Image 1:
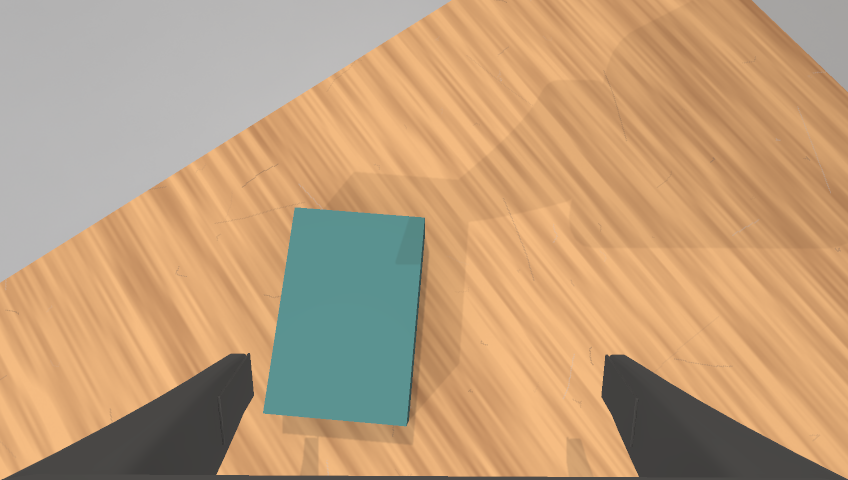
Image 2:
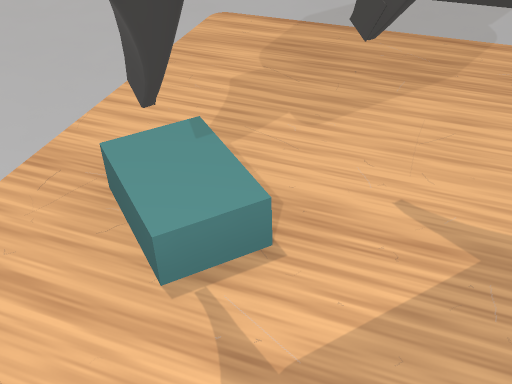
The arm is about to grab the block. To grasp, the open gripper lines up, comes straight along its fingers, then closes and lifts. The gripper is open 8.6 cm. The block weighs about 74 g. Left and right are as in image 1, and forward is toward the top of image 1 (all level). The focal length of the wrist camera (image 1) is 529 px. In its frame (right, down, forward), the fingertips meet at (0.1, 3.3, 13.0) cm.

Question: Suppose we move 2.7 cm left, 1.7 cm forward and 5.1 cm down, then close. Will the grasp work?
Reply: Yes

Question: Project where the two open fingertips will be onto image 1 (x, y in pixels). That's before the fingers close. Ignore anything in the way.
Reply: (224, 325) and (472, 326)
